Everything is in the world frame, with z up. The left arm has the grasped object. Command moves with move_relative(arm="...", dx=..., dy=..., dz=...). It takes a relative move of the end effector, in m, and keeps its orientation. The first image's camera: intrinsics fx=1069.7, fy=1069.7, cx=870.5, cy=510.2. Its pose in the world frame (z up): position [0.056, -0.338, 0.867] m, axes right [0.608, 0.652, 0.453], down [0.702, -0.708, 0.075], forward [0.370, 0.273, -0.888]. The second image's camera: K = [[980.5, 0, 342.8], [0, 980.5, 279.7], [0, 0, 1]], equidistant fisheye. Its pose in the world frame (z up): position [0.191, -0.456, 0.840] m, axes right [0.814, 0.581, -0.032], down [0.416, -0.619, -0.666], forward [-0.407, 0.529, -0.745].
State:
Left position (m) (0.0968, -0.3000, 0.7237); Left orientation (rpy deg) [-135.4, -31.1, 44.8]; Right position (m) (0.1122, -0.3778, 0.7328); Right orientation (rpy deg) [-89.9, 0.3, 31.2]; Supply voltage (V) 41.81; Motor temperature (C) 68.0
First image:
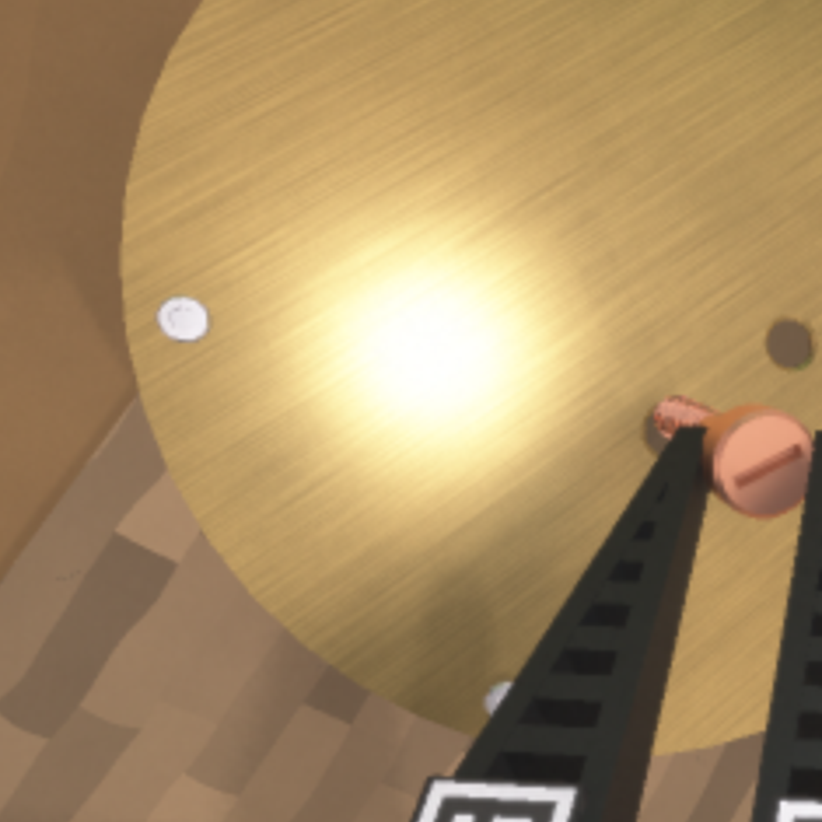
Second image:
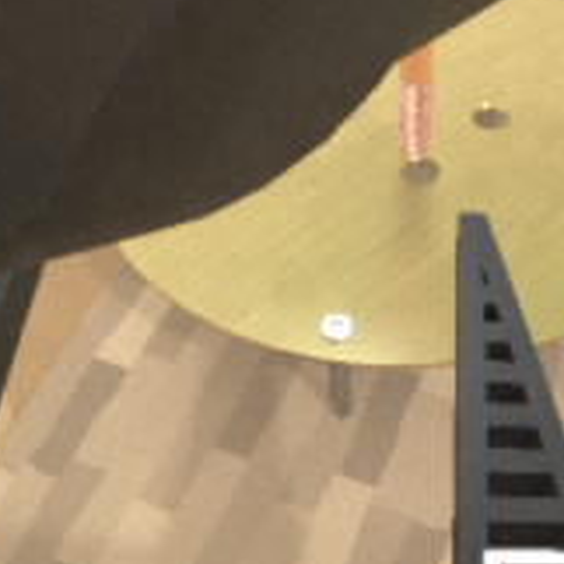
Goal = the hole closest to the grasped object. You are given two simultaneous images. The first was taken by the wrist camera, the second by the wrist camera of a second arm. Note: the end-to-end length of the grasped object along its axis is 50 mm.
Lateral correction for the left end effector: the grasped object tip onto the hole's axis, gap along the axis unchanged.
move_relative(arm="left", dx=0.0024, dy=-0.0014, dz=0.0000)

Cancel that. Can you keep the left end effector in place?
move_relative(arm="left", dx=0.0000, dy=0.0000, dz=0.0000)
